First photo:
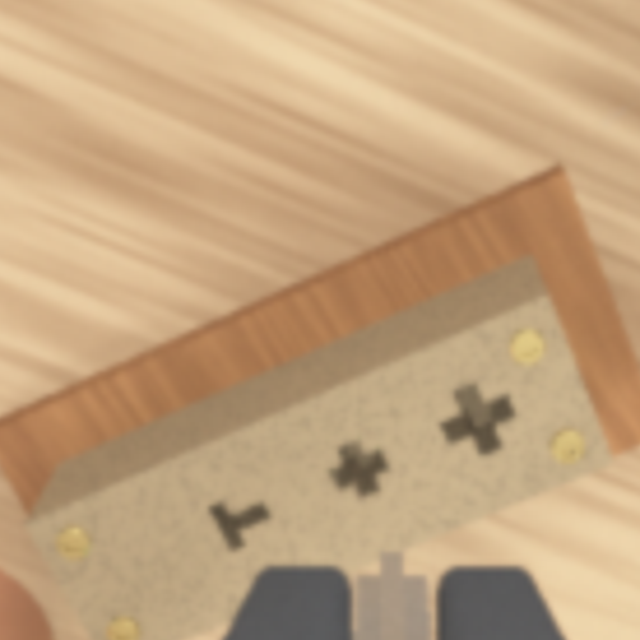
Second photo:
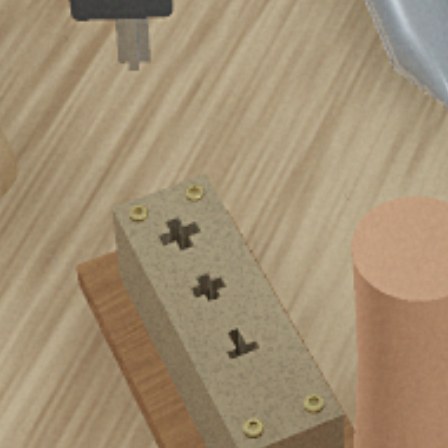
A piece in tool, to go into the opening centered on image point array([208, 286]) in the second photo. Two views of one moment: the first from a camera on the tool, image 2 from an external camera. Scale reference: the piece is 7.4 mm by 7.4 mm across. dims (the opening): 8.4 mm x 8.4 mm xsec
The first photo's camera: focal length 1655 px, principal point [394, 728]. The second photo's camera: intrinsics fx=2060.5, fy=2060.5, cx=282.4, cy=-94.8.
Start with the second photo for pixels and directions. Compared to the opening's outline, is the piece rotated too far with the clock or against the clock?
with

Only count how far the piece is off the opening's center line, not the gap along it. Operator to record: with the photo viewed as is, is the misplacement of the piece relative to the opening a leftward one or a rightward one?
Leftward

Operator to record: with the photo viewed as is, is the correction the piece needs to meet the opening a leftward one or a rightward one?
Rightward

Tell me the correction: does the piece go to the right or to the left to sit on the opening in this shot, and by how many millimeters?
To the right, 13 millimeters

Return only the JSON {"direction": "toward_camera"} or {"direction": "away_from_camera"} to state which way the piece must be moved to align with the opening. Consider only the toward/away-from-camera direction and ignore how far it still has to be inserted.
{"direction": "toward_camera"}

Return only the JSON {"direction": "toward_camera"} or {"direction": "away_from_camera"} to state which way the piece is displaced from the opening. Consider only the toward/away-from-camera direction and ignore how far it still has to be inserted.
{"direction": "away_from_camera"}

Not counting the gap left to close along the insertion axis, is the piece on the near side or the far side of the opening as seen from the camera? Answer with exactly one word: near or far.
far
